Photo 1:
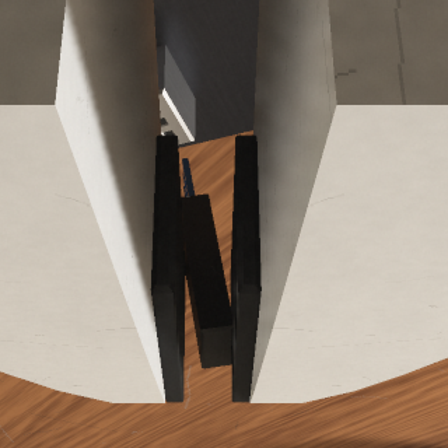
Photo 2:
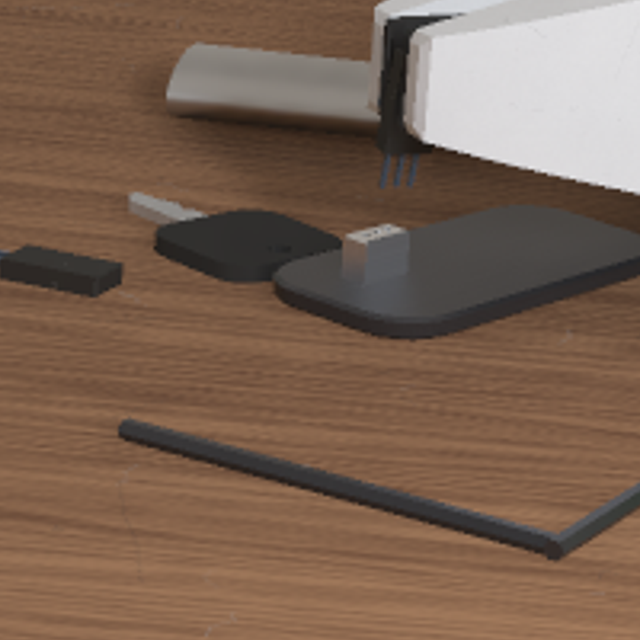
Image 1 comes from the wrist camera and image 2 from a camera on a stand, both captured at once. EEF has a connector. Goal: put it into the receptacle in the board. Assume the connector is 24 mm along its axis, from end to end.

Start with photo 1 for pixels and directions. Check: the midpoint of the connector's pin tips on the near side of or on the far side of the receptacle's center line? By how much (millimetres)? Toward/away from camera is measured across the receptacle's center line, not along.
1.1 mm to the near side
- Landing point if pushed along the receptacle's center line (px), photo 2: (391, 237)
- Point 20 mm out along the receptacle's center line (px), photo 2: (386, 115)
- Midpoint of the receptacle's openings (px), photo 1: (161, 122)
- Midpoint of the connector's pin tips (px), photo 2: (395, 186)
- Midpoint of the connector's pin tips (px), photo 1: (185, 174)
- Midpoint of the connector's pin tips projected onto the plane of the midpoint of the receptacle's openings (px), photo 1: (186, 117)

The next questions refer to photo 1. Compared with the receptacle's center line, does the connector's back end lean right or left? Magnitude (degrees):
9° right

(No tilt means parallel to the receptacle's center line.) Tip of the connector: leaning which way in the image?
Left
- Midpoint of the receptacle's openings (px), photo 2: (377, 232)

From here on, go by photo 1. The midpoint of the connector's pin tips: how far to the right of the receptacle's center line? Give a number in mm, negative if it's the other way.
3.2

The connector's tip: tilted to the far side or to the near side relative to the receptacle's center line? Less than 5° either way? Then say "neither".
neither

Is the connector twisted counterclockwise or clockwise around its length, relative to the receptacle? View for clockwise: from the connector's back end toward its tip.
Clockwise
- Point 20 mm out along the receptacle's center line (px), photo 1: (156, 258)
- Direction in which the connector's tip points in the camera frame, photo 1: [-0.16, -0.87, 0.48]
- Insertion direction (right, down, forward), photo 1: [0.00, -0.90, 0.44]

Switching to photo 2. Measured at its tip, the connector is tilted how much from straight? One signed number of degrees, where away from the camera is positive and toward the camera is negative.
+7°

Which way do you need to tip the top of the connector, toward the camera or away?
away
